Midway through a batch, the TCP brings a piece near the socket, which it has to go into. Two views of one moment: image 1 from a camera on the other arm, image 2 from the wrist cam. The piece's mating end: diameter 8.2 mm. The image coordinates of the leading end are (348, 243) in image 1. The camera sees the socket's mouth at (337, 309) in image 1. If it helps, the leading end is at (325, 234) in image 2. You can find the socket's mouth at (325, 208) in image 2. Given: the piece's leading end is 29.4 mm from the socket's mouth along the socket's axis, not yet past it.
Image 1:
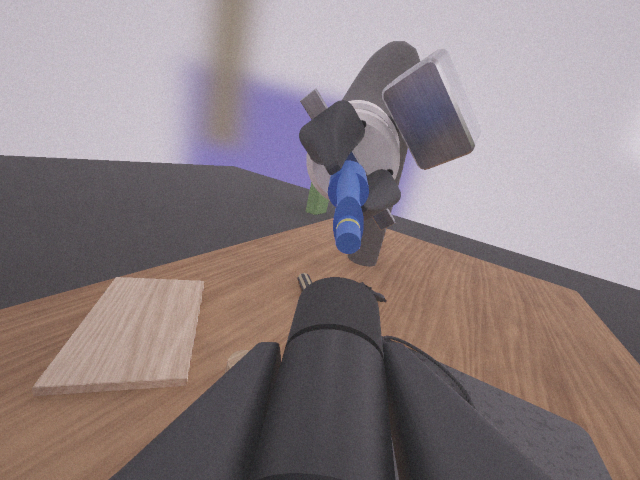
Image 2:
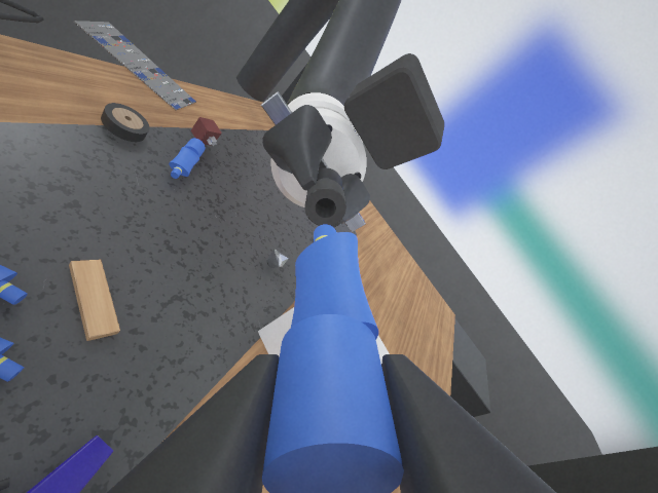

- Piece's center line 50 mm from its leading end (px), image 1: (348, 192)
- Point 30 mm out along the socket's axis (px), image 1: (343, 244)
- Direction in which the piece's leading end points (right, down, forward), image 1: [-0.09, 0.47, -0.88]
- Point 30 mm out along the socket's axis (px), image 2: (325, 239)
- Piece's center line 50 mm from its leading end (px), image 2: (329, 349)
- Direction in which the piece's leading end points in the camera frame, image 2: [-0.03, -0.50, 0.86]
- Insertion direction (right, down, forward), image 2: [-0.01, -0.48, 0.88]
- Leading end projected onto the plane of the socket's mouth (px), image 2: (325, 204)
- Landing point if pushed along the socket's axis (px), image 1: (344, 306)
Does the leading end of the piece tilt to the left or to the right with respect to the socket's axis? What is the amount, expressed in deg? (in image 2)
Left, 1°
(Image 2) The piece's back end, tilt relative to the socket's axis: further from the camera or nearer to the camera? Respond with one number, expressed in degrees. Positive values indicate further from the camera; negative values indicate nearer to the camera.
1
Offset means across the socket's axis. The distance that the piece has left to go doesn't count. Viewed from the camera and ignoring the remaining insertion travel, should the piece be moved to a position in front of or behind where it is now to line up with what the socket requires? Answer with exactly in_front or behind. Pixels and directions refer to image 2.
behind
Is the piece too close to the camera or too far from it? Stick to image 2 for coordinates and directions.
Too close
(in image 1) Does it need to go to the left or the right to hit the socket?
left
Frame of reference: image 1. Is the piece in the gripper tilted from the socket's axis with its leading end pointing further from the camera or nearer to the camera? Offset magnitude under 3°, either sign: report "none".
none
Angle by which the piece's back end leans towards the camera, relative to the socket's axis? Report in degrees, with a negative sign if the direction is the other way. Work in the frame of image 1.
0
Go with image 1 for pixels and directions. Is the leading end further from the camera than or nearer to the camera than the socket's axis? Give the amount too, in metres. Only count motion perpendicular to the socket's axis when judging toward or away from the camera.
Nearer, 0.0009 m
